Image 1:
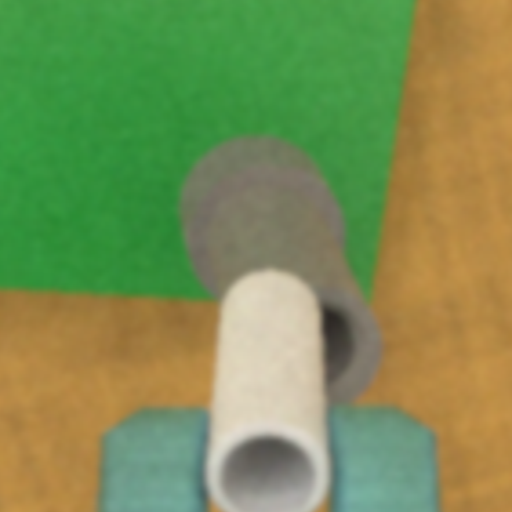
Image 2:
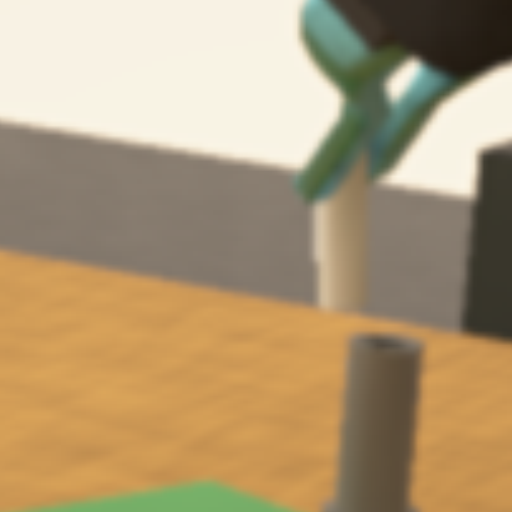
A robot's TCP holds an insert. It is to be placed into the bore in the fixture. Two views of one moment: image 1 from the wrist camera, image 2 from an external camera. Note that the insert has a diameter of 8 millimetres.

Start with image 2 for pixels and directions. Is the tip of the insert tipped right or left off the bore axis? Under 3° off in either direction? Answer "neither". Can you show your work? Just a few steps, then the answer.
Tip at [343, 302]
10 mm back along its center line: [342, 243]
If it were straight, that would be at [348, 241]
The difference has a component of 5.5 px left
At about 6.19 px/mm, that's 5.5 / 6.19 = 0.9 mm
Its back end leans asin(0.9 / 10) = 5° that way, so its tip points right
Final answer: right
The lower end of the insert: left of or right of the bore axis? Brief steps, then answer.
Tip at [343, 302], bore at [386, 341]
Gap along the axis ≈ 5.6 mm
Pushed straight in, it lands at [340, 336]
Its miss has a component of 46.2 px left
Scale that way ≈ 6.13 px/mm
Offset = 46.2 / 6.13 = 7.5 mm
Final answer: left
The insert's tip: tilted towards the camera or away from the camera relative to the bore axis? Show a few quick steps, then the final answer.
If it were straight, the insert would be seen about 78° from end-on
It's seen about 72° from end-on
Its back end leans 78 - 72 = 6° towards the camera, so its tip points away from the camera
Final answer: away
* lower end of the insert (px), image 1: [270, 316]
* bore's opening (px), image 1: [311, 352]
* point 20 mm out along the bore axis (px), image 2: [397, 219]
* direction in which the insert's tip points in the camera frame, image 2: [0.01, 0.92, 0.39]
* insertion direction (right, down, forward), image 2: [-0.08, 0.96, 0.28]
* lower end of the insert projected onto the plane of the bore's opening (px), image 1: [261, 290]
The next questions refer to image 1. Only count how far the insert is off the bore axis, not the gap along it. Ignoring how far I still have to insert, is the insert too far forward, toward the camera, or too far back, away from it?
It's too far forward.
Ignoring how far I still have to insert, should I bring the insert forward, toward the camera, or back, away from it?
I should bring it back.
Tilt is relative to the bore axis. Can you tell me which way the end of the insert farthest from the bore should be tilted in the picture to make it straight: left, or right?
Right
